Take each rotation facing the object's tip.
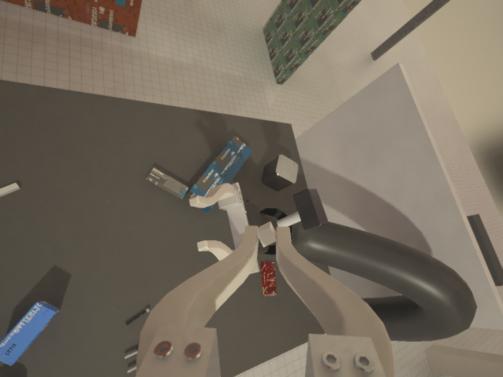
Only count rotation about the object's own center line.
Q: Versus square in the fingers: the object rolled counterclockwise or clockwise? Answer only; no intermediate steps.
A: clockwise

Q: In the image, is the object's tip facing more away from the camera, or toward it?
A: away
